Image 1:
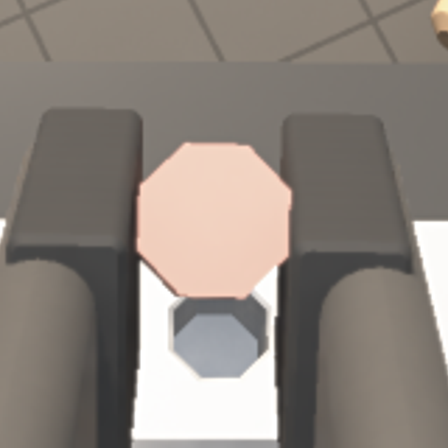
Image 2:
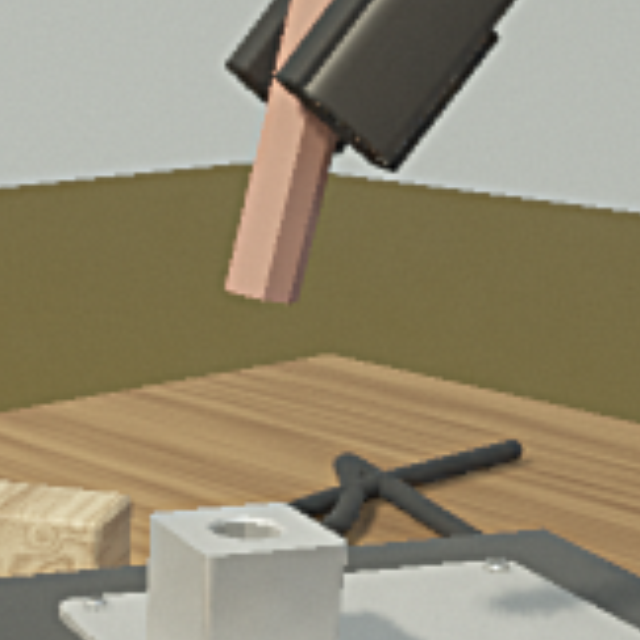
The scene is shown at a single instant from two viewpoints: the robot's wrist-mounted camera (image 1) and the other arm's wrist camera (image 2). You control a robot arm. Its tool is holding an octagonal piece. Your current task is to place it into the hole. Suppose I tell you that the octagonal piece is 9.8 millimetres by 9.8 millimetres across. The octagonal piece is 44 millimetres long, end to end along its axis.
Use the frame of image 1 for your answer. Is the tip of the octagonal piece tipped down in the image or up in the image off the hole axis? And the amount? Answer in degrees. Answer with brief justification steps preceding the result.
Tip at (198, 241)
30 mm back along its center line: (208, 228)
If it were straight, that would be at (209, 152)
The difference has a component of 74.6 px down in the image
At about 13.42 px/mm, that's 74.6 / 13.42 = 5.6 mm
Its back end leans asin(5.6 / 30) = 11° that way, so its tip points up in the image
Answer: 11 degrees up

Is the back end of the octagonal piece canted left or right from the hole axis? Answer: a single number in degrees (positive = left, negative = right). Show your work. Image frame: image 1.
Tip at (198, 241)
30 mm back along its center line: (208, 228)
If it were straight, that would be at (209, 152)
The difference has a component of 1.3 px left
At about 13.78 px/mm, that's 1.3 / 13.78 = 0.1 mm
Its back end leans asin(0.1 / 30) = 0° that way
Answer: 0

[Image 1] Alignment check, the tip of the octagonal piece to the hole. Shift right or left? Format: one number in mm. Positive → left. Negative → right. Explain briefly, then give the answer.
Tip at (198, 241), hole at (220, 328)
Gap along the axis ≈ 36.5 mm
Pushed straight in, it lands at (189, 315)
Its miss has a component of 30.9 px left
Scale that way ≈ 9.26 px/mm
Offset = 30.9 / 9.26 = 3.3 mm
Answer: -3.3

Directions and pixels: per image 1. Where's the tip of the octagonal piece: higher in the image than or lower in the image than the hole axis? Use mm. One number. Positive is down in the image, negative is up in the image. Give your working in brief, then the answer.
Tip at (198, 241), hole at (220, 328)
Gap along the axis ≈ 36.5 mm
Pushed straight in, it lands at (189, 315)
Its miss has a component of 13.2 px up in the image
Scale that way ≈ 9.25 px/mm
Offset = 13.2 / 9.25 = 1.4 mm
Answer: -1.4

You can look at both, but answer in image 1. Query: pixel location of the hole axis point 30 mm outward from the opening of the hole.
(233, 272)

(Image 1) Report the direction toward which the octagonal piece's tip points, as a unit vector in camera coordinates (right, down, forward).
[-0.02, 0.15, 0.99]

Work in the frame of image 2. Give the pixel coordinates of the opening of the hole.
(246, 528)

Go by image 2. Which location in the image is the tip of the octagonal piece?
(261, 295)

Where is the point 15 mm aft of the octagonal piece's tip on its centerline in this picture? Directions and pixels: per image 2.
(285, 192)

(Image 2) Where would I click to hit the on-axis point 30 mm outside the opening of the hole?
(258, 334)

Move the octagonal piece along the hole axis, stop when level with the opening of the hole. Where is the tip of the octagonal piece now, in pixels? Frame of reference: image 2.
(247, 535)

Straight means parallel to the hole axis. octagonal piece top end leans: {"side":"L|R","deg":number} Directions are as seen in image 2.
{"side":"R","deg":10}

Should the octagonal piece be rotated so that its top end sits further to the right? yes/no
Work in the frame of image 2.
no
